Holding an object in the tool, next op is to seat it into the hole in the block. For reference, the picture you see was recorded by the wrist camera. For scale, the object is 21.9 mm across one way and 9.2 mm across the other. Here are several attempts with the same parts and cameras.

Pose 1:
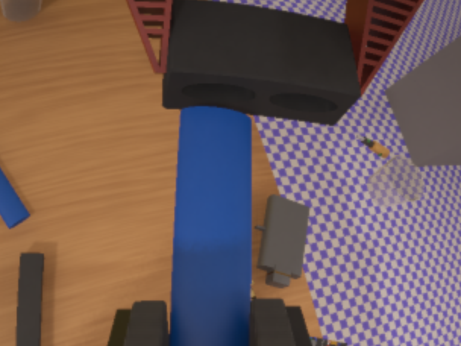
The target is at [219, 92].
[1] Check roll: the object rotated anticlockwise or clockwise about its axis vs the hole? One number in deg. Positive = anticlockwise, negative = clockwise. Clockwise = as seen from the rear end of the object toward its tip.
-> -2
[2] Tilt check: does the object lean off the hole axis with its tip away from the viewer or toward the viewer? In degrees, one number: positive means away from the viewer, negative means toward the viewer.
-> 2
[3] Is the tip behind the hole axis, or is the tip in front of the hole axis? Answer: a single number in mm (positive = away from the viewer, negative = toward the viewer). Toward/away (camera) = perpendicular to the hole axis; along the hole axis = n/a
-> 4.3

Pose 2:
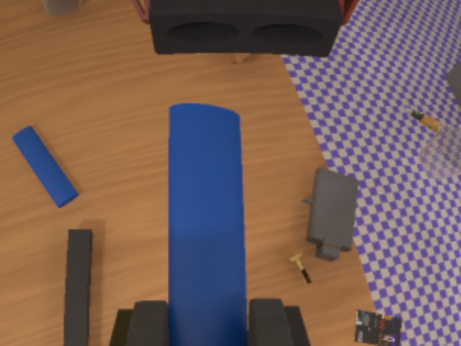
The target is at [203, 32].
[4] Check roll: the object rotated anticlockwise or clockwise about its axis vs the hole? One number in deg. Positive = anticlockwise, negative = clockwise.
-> -19
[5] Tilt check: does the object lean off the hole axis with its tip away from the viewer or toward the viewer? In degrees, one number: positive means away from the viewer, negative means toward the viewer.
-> 0
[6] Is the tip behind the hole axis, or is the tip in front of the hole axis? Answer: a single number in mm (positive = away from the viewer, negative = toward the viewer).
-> 5.5

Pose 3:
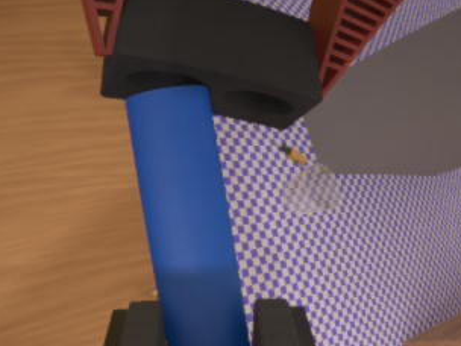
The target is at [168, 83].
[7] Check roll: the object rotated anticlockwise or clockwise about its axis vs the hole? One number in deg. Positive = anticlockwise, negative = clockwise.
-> 18
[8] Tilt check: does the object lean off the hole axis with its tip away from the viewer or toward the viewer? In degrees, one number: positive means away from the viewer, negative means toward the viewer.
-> -14
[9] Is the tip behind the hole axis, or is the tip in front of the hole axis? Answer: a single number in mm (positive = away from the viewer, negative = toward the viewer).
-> 1.8

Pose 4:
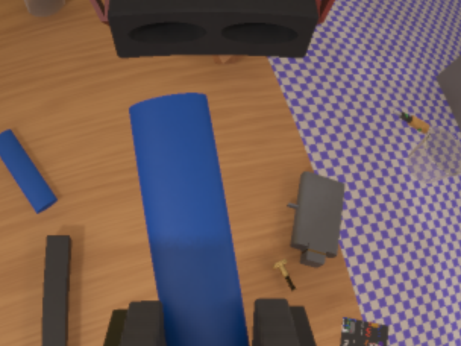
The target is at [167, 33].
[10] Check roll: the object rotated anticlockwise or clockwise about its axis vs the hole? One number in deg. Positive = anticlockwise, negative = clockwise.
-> 1
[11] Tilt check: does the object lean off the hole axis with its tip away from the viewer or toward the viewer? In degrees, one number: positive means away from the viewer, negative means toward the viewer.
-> -7
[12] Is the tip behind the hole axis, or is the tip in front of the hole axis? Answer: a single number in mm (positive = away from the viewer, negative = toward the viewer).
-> 4.4

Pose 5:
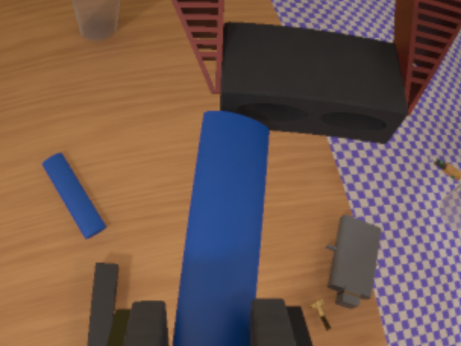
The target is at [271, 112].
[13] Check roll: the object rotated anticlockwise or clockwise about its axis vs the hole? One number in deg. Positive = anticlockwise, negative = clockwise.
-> -19
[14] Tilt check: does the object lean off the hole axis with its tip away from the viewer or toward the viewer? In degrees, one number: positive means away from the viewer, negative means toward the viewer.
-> 3

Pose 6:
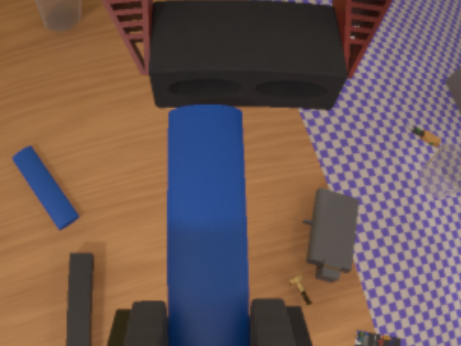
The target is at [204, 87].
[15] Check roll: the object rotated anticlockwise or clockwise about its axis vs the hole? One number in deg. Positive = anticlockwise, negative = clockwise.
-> 0
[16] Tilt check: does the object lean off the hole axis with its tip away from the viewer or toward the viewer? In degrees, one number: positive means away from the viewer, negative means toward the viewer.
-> 0
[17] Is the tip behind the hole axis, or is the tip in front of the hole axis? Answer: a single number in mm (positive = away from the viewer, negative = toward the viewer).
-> 0.0

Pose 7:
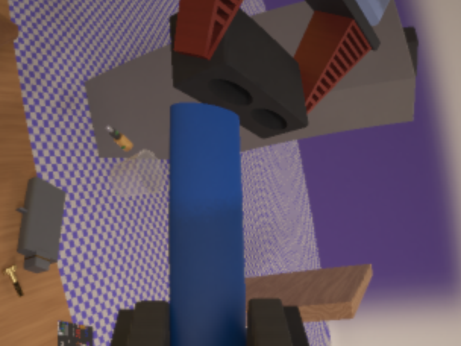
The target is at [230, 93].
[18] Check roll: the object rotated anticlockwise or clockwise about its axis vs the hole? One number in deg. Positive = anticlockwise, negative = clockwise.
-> 31
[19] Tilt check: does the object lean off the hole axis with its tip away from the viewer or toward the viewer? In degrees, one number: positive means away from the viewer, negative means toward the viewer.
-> 4
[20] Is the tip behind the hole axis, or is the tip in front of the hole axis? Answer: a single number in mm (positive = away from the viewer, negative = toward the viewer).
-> -12.1

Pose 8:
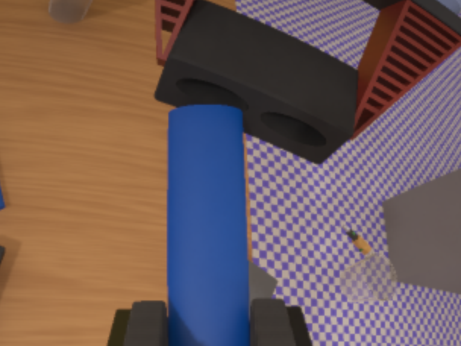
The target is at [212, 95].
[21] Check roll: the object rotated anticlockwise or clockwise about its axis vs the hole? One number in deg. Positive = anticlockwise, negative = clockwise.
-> 17
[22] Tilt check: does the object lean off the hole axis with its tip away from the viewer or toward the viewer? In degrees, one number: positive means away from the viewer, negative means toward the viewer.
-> -7
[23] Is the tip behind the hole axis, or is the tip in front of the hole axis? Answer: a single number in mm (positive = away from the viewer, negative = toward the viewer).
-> 4.9
